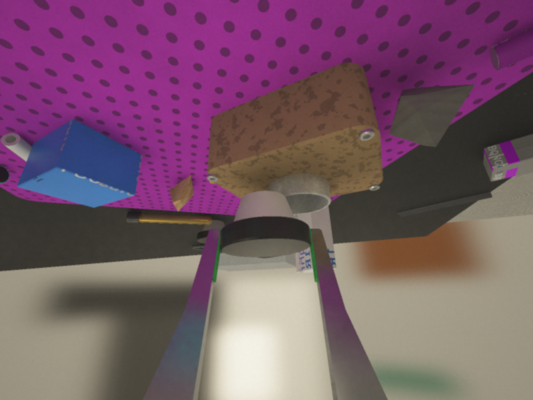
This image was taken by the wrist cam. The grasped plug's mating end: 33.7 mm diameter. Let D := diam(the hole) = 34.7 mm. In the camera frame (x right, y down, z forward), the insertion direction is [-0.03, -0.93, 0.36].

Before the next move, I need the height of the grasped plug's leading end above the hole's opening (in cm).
0.07 cm
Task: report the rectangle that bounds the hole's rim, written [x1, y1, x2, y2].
[270, 194, 328, 213]
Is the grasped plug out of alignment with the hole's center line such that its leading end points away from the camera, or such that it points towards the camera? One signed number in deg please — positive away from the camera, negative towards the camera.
2
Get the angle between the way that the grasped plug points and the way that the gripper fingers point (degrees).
18 deg
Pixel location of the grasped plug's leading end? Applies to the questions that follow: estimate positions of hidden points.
(263, 200)
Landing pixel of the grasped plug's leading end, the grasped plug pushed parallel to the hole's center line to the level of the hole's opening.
(263, 199)
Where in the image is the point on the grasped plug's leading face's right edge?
(285, 198)
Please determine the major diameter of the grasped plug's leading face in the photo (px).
45 px
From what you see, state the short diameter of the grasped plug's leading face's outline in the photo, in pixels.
18 px
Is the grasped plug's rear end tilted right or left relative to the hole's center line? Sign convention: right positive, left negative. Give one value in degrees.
2
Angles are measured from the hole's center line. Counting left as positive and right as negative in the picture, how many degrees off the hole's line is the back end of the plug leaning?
-2°
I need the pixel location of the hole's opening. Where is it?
(299, 205)
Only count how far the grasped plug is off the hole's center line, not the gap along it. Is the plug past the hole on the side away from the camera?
No
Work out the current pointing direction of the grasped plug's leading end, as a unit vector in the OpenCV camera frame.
[-0.05, -0.92, 0.39]
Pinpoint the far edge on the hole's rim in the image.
(297, 213)
